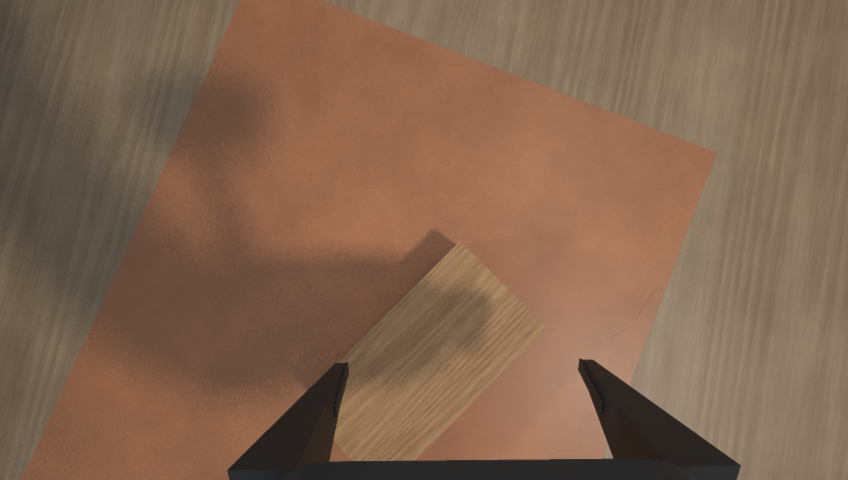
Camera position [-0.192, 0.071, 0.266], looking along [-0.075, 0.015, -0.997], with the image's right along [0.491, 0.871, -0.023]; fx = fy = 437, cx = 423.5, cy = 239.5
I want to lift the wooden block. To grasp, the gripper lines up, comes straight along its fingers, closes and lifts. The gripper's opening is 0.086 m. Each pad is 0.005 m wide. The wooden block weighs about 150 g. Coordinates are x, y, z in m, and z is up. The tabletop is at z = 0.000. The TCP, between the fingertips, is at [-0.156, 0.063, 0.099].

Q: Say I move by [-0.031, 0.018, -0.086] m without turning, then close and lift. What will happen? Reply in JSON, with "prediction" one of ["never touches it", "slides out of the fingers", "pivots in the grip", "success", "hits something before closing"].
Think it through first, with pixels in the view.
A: Open fingertips: [379, 272] and [528, 269]
Their height above the table: 0.013 m
Way in: clear.
The fingers overlap it by 0.023 m from their tips.
They meet a corner or a slope.
That's too steep for friction to hold.
Answer: {"prediction": "slides out of the fingers"}
